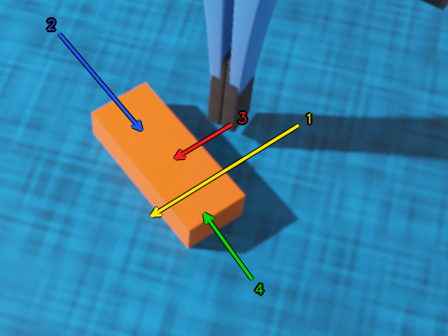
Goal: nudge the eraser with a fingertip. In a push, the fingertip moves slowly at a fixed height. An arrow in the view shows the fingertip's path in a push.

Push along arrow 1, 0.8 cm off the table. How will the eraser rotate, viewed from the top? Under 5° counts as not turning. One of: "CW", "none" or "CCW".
CW
